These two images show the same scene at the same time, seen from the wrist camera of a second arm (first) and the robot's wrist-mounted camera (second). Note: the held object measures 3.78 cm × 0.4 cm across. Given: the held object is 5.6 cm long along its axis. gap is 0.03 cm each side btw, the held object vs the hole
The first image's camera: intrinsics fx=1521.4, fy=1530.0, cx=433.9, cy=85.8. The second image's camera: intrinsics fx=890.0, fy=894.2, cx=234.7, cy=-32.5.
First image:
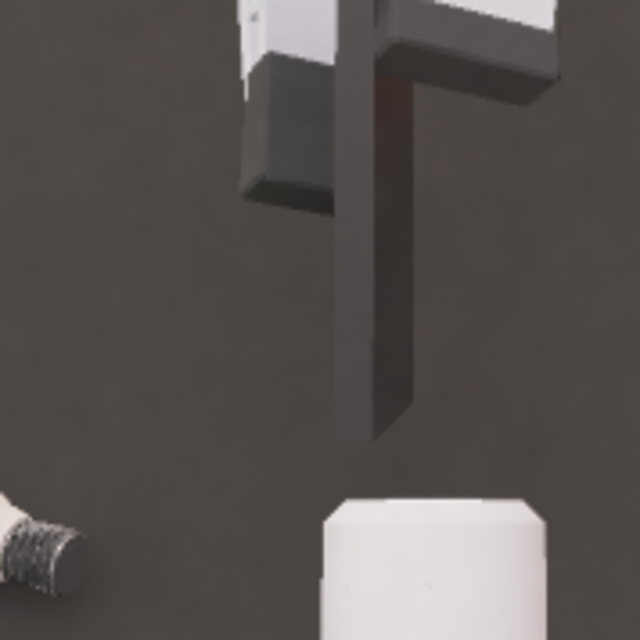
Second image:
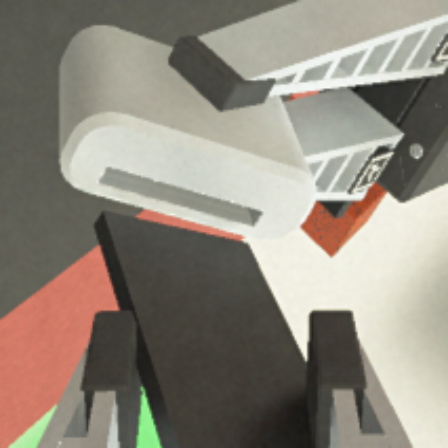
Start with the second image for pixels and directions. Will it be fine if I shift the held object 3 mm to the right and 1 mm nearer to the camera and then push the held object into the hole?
Not yet. Swing the held object's rear end 9° to the left and 6° nearer to the camera, pivoting on its leading end. Twist it 6° anticlockwise, as seen from its rear end. Then make that move, and guide it straight in.
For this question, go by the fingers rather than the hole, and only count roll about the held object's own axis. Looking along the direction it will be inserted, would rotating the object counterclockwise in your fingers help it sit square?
Yes
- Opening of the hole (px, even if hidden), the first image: [398, 507]
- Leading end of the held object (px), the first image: [378, 421]
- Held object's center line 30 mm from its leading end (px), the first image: [378, 157]
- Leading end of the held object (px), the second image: [174, 233]
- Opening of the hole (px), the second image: [183, 198]
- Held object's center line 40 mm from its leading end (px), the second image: [240, 397]
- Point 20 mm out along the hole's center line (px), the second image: [195, 263]
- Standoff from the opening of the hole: 9 mm
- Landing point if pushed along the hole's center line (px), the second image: [169, 204]
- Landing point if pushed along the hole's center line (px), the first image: [377, 507]
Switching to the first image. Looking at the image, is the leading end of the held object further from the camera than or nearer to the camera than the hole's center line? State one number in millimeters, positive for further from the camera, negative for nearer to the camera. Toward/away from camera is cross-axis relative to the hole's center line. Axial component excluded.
+2
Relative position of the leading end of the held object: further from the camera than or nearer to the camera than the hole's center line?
Further
